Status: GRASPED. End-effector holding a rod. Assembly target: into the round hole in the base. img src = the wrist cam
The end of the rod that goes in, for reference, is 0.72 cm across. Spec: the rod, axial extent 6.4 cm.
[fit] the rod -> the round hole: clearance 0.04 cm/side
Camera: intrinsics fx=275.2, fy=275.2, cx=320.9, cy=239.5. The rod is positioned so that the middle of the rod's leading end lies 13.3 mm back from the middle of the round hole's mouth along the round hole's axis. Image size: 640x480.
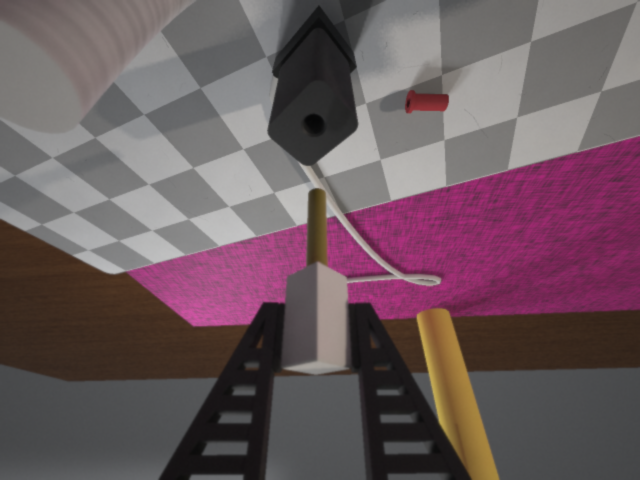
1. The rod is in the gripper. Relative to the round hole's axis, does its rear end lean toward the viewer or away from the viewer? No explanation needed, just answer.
away
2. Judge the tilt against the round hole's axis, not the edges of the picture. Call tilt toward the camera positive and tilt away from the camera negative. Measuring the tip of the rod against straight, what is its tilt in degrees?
+2°
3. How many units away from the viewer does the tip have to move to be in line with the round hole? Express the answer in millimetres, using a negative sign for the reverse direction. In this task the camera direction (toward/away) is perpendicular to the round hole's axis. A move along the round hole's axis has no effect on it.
-20.9
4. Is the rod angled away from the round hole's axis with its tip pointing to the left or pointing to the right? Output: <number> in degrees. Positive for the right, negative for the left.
0
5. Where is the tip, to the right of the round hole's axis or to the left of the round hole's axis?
right
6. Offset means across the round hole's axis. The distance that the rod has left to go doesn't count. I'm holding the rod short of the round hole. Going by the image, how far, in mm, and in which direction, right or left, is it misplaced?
1.6 mm, right
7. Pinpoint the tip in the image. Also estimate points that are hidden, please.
x=317, y=193
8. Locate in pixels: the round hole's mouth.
x=313, y=125
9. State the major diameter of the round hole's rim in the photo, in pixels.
22 px
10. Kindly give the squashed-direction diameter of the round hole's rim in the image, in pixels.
20 px
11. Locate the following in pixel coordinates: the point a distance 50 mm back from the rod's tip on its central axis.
x=316, y=317
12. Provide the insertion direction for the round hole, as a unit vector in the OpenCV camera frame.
[0.00, -0.79, 0.61]
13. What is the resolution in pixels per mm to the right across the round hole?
2.7
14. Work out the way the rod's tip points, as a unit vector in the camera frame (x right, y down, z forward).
[-0.01, -0.82, 0.58]
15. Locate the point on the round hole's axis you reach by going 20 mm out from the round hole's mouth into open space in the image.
x=313, y=158
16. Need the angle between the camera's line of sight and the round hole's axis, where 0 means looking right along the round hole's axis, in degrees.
30 deg
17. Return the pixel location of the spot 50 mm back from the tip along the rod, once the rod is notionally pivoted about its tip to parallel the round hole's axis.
x=316, y=314
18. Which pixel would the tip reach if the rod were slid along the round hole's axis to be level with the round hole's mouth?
x=317, y=171
